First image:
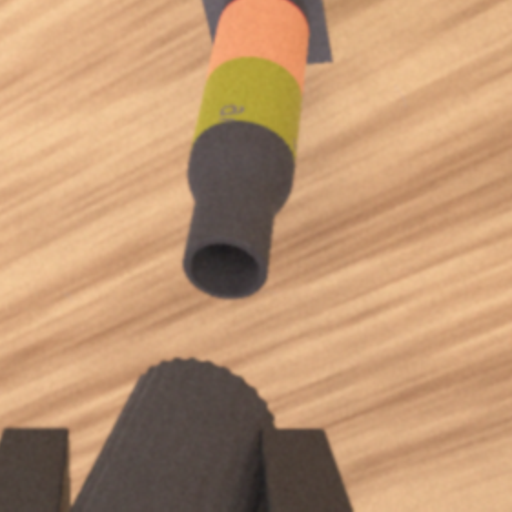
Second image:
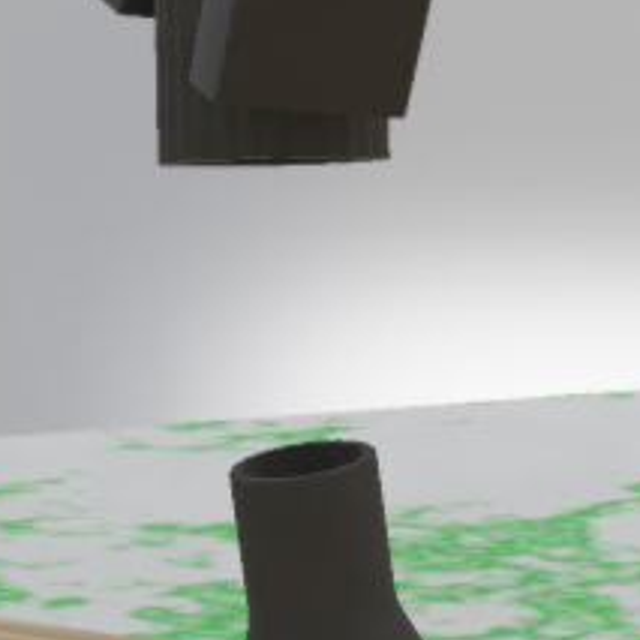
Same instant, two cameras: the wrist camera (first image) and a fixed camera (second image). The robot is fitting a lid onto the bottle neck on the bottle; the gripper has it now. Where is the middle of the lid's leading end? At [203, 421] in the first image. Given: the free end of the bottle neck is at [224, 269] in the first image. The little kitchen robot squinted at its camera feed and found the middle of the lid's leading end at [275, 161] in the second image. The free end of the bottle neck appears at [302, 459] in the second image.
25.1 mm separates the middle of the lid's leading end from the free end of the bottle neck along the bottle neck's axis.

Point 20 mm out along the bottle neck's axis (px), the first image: [205, 390]
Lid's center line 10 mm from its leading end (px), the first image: [176, 485]
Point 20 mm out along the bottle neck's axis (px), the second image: [270, 224]
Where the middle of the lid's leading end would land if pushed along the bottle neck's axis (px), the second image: [315, 458]
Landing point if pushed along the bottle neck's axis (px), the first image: [228, 265]

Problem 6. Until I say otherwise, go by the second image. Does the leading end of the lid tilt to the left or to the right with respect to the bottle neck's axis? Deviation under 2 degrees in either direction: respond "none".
Left

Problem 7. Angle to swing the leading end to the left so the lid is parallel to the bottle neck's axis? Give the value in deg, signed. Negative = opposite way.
-6

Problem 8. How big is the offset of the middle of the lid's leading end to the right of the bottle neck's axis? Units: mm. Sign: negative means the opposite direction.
1.0

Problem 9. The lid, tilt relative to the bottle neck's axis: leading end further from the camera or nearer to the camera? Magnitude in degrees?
Nearer, 12 degrees

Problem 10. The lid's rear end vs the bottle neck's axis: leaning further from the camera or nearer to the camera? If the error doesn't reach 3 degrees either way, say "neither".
Further

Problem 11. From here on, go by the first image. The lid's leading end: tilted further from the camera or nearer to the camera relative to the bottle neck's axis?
Further

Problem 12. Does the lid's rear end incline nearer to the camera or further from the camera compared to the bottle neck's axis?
Nearer
